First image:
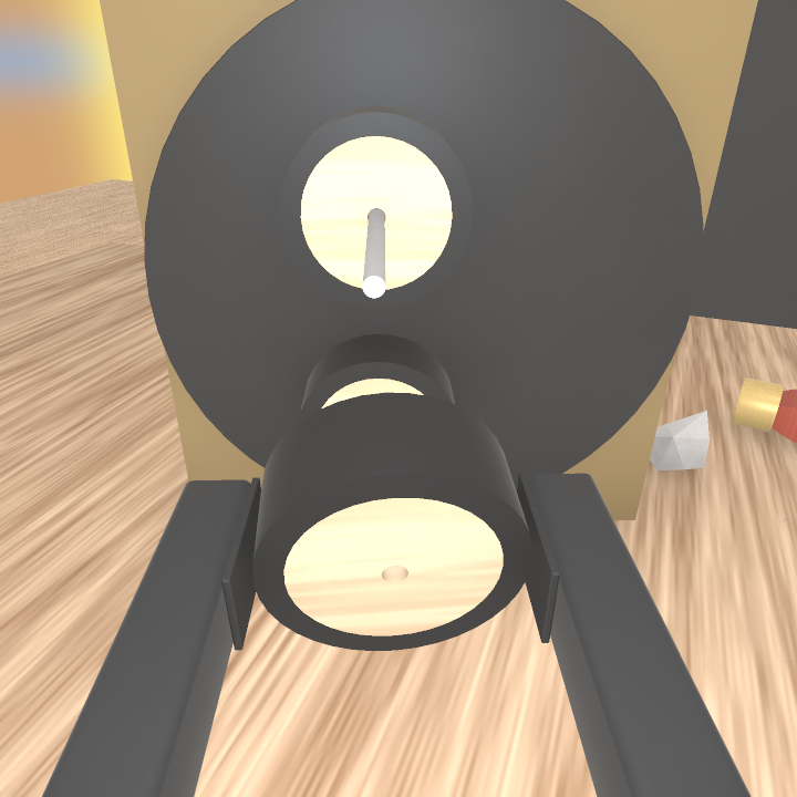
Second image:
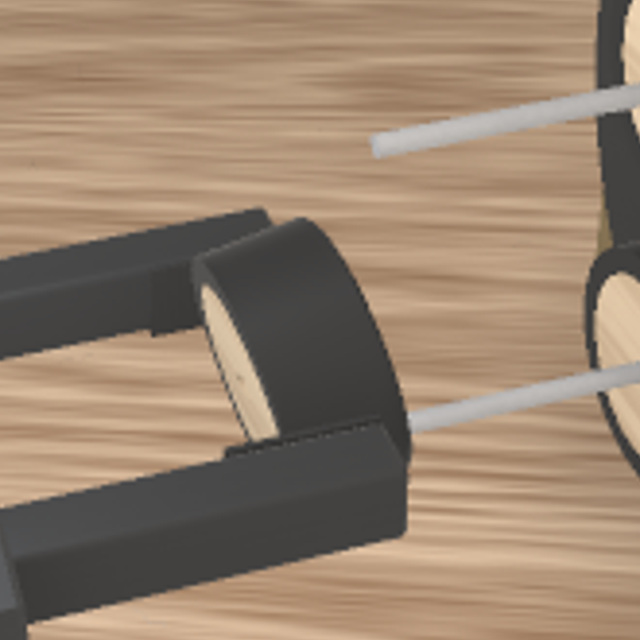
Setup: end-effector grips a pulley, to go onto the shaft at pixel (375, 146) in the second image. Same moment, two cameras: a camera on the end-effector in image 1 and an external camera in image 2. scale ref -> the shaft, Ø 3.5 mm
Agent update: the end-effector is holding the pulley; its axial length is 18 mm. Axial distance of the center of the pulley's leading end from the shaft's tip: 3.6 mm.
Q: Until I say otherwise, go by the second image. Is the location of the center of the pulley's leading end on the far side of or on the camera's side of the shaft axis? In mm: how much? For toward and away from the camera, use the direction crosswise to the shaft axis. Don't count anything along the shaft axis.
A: 20.2 mm to the far side
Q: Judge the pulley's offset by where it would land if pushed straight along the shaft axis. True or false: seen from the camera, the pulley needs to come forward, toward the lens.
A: True
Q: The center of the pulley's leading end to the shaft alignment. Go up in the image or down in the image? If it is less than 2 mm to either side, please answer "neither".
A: up
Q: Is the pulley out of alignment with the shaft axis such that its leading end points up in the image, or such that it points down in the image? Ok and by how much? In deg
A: 9.6° up
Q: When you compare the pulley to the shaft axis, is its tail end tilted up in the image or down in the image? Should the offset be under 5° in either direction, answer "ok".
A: down
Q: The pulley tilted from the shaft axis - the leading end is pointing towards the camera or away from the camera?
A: towards
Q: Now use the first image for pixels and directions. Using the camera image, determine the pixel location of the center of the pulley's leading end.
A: [386, 486]
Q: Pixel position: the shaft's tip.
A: [374, 287]
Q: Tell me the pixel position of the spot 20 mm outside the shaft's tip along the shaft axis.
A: [372, 340]
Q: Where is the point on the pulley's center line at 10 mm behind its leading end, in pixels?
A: [390, 532]
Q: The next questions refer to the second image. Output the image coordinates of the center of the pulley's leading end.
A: [353, 342]
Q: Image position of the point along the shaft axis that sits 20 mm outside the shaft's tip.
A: [239, 172]
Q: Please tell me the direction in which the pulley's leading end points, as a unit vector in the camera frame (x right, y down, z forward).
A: [0.93, -0.35, 0.14]
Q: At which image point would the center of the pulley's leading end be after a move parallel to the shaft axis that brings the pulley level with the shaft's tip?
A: [376, 338]
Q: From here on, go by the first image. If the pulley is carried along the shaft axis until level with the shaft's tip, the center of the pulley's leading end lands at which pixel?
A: [386, 474]
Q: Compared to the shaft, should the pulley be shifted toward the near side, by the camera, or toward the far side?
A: Toward the near side, 33.9 mm.
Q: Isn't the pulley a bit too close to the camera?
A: No
